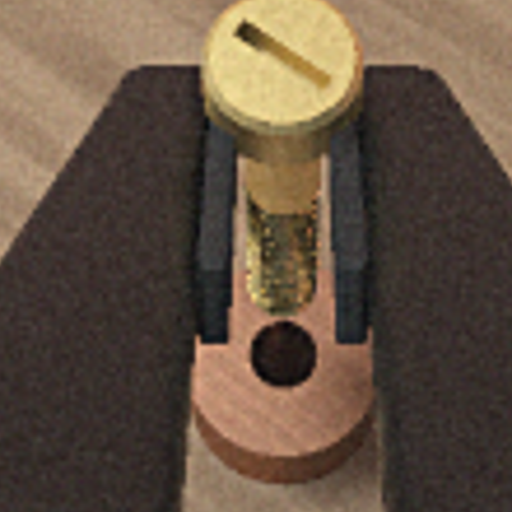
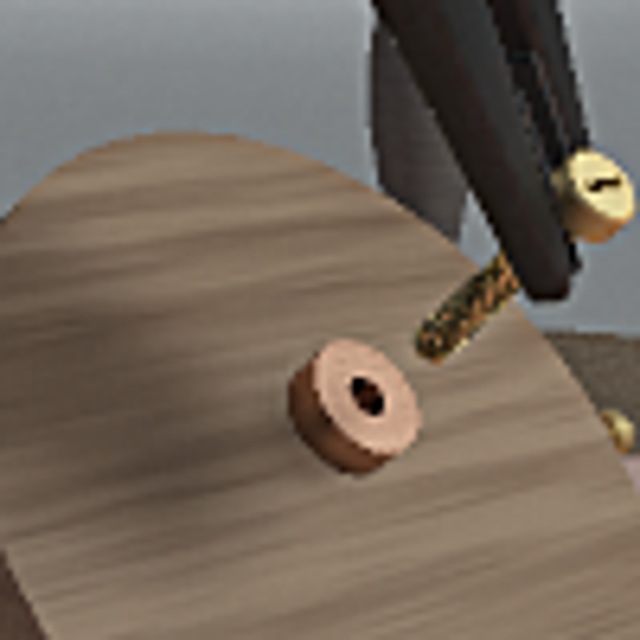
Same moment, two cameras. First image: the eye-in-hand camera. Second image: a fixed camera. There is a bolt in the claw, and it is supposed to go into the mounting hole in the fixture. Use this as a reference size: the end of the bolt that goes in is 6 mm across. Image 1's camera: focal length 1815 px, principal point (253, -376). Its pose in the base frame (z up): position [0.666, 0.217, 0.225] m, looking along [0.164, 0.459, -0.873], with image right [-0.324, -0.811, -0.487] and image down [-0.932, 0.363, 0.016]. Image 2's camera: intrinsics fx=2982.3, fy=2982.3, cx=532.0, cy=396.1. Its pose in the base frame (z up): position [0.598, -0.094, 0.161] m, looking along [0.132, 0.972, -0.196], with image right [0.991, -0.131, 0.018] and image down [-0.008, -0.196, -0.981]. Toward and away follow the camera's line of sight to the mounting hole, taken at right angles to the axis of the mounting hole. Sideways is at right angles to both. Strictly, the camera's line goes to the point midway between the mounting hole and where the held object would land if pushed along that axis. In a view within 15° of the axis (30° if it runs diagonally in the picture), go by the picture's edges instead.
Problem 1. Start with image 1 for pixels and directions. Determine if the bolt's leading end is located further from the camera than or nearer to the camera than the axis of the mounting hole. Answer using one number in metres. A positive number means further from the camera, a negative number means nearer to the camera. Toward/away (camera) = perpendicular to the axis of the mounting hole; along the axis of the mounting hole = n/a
0.0001

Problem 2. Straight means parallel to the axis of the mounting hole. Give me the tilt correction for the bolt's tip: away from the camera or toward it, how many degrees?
Toward the camera, 3°

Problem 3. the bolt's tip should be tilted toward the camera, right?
yes

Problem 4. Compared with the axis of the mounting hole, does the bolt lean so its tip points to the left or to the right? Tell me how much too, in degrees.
0°

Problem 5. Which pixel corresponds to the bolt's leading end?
(282, 285)

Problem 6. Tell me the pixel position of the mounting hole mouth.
(283, 354)

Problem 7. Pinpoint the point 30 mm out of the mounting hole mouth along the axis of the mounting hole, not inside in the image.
(282, 193)

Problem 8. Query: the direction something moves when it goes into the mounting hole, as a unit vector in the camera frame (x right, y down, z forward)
[0.01, 0.71, 0.70]

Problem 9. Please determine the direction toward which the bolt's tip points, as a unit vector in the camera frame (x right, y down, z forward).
[0.01, 0.67, 0.74]

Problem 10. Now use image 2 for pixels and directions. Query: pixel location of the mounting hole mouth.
(367, 396)

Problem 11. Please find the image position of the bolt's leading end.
(428, 347)

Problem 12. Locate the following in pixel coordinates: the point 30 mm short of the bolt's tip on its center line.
(559, 225)

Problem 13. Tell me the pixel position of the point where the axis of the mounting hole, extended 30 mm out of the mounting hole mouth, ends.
(501, 286)

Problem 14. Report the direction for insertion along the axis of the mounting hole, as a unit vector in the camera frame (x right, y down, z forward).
[-0.63, 0.49, 0.60]

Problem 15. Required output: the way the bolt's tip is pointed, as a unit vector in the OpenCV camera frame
[-0.59, 0.52, 0.61]

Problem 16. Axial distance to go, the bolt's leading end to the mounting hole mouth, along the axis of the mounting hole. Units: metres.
0.0138 m

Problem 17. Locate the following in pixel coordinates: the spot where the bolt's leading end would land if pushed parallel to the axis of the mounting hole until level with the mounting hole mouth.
(367, 396)

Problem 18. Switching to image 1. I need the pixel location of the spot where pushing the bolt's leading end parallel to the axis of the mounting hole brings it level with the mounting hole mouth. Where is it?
(283, 353)

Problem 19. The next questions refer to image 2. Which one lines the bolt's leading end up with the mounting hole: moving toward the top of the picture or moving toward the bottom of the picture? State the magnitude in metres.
Up, 0.0001 m
